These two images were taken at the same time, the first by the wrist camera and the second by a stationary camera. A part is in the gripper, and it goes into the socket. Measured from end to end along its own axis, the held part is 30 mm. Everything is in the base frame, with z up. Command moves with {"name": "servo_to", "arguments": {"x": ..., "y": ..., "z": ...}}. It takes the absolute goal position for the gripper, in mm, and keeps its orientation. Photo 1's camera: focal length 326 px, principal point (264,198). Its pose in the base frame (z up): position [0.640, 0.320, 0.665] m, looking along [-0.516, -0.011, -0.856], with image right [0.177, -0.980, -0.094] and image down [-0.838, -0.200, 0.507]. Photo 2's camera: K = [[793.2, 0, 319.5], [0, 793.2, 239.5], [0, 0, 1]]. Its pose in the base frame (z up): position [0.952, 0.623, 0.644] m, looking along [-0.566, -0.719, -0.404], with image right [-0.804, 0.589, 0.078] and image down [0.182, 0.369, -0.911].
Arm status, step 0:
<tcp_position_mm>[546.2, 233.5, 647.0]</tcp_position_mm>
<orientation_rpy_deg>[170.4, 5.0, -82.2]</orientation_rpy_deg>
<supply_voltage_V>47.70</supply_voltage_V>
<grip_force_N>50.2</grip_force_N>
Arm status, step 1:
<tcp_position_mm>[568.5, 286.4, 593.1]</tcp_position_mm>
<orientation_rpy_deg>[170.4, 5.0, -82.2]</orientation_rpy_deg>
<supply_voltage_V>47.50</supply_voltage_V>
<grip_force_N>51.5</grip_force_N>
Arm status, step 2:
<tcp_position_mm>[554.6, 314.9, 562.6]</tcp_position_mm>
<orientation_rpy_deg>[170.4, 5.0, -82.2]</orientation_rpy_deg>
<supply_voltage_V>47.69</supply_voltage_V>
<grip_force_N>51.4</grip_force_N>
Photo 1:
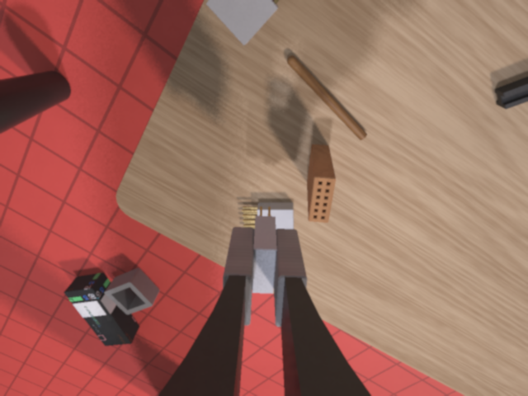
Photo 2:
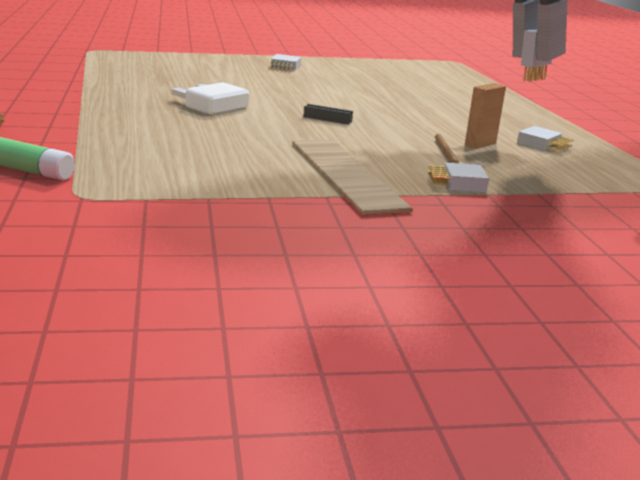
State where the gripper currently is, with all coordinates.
[554.6, 314.9, 562.6]

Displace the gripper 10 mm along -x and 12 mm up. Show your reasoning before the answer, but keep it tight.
Now at [554.6, 314.9, 562.6]
Move by [-10.0, 0.0, 12.0]
x: 554.6 - 10.0 = 544.6
y: 314.9 + 0.0 = 314.9
z: 562.6 + 12.0 = 574.6
Answer: {"name": "servo_to", "arguments": {"x": 544.6, "y": 314.9, "z": 574.6}}
